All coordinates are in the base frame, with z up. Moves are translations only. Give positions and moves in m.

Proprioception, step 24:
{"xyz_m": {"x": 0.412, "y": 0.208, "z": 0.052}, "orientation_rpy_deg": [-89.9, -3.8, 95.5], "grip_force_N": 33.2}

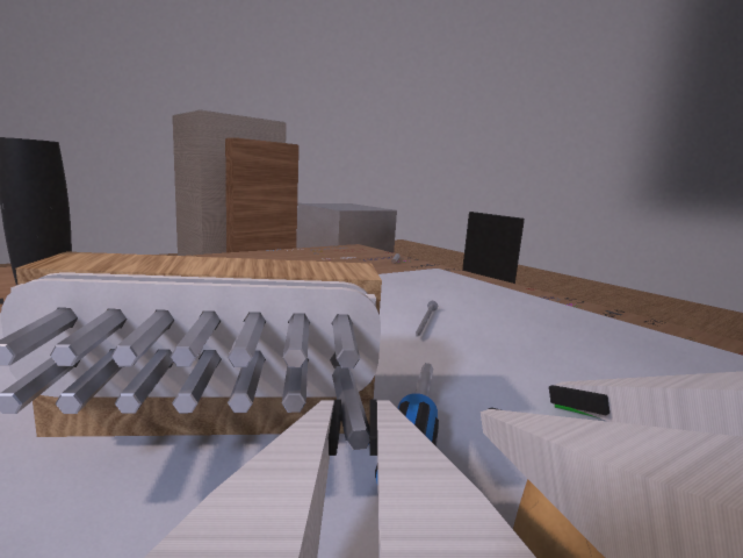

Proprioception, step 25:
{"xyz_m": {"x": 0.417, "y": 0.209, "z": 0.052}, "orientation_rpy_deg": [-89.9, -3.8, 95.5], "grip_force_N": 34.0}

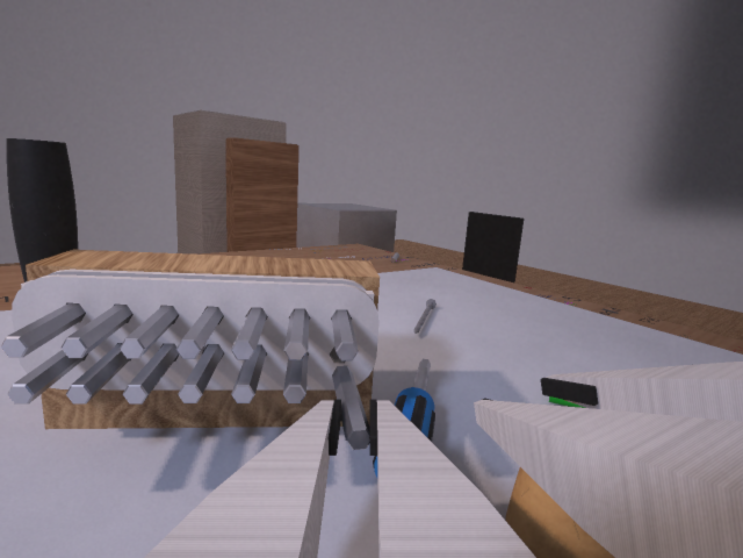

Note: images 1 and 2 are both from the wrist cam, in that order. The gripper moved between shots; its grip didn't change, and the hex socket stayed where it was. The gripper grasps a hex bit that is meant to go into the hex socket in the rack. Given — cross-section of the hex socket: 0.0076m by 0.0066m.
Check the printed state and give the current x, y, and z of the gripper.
{"x": 0.417, "y": 0.209, "z": 0.052}
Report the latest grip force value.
34.0 N
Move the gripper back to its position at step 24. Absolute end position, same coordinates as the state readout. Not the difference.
{"x": 0.412, "y": 0.208, "z": 0.052}
